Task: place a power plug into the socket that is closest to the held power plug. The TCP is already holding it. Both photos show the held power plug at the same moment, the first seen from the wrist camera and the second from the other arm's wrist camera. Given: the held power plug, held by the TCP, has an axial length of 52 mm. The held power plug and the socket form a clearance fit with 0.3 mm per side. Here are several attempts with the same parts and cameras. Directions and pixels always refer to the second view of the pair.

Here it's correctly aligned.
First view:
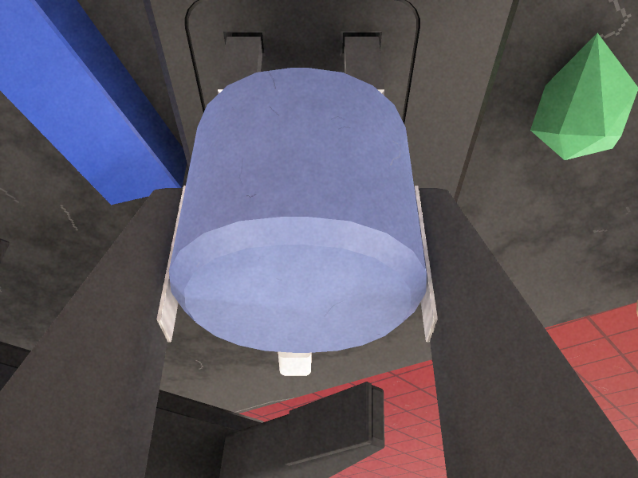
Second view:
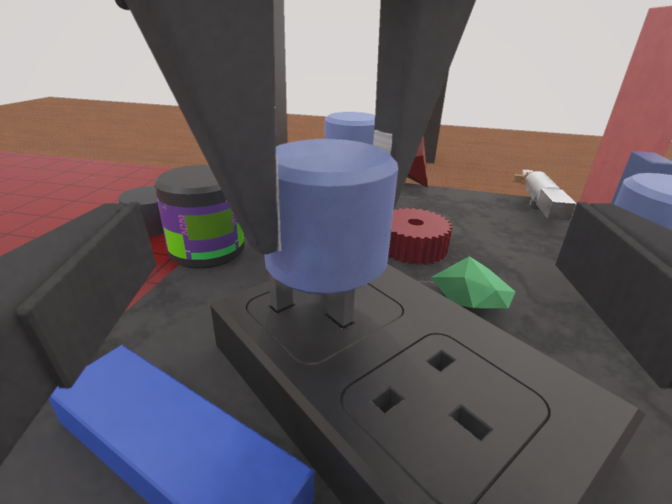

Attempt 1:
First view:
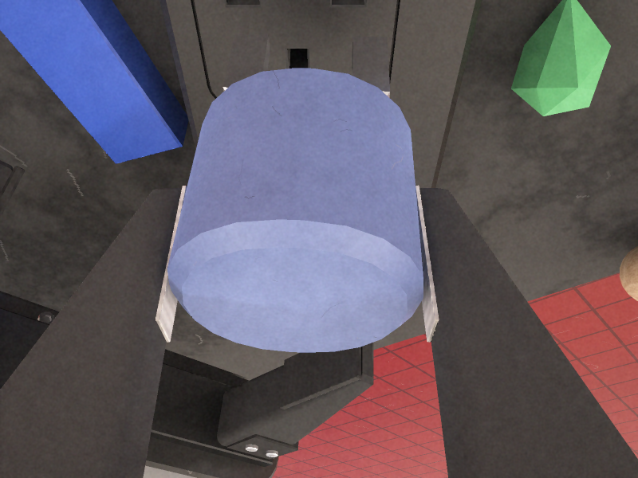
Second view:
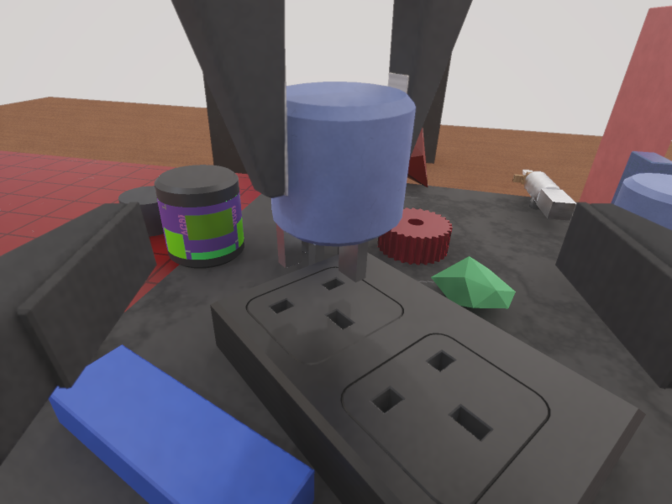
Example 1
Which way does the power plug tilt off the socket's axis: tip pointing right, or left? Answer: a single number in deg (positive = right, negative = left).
+1
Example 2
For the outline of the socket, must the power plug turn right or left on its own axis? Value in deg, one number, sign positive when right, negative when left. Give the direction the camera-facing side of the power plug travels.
0
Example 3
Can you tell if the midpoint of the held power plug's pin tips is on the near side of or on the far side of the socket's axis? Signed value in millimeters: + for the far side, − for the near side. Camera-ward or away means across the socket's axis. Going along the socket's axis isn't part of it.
+1.6
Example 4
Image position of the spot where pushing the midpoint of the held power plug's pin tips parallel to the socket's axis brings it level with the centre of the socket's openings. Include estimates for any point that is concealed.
(334, 304)
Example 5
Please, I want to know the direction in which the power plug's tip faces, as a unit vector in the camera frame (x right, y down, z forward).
[-0.02, 0.85, 0.53]

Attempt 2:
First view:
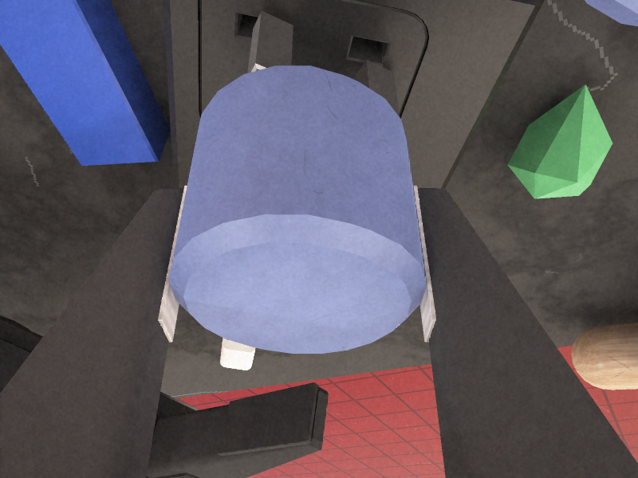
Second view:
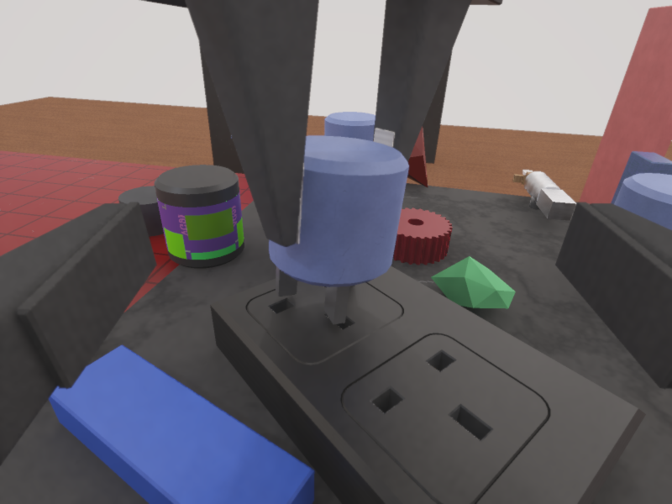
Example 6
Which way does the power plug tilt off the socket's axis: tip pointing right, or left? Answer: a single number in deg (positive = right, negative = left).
-3
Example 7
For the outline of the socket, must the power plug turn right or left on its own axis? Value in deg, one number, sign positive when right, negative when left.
+18
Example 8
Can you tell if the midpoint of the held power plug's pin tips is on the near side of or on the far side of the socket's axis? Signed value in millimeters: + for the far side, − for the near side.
-0.1
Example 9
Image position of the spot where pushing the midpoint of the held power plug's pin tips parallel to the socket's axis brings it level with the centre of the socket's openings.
(325, 307)
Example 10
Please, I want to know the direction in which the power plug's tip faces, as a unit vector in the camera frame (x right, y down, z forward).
[-0.09, 0.89, 0.45]

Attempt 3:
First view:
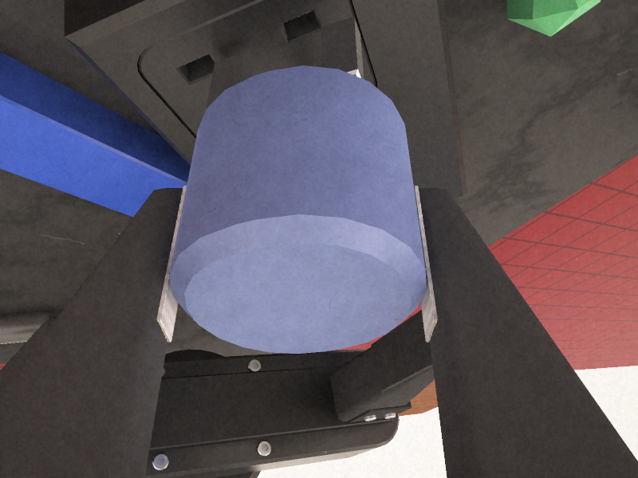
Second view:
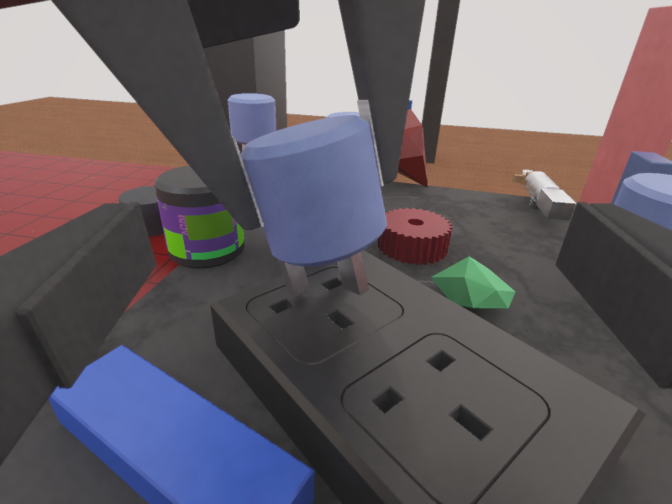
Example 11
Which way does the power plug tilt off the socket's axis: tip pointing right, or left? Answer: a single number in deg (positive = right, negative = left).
+15
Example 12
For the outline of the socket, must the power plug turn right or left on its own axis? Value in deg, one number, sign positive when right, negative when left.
-1
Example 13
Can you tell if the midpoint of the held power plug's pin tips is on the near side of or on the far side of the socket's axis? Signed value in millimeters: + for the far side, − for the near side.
+5.3
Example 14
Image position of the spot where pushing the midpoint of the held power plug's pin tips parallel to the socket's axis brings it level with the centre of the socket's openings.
(340, 298)
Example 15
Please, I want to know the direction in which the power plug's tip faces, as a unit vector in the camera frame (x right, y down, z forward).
[0.22, 0.88, 0.42]
